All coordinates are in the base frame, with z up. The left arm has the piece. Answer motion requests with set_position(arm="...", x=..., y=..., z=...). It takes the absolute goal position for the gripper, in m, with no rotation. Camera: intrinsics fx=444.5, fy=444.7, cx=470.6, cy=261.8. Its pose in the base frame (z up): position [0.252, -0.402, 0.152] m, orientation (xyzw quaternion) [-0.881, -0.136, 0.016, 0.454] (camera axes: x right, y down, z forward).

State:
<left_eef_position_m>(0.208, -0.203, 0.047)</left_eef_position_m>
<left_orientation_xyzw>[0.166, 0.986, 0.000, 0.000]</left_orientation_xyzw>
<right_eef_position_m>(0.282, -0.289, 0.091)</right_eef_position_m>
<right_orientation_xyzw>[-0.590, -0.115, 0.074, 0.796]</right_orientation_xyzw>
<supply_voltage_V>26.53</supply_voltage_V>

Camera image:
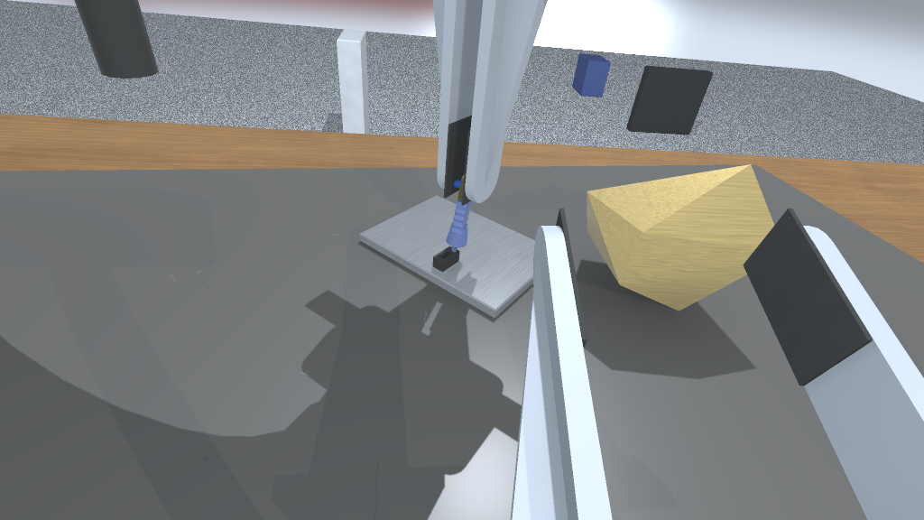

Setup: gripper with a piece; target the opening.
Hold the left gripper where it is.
set_position(arm="left", x=0.208, y=-0.203, z=0.047)
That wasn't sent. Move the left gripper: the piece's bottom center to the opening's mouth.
set_position(arm="left", x=0.205, y=-0.208, z=0.046)
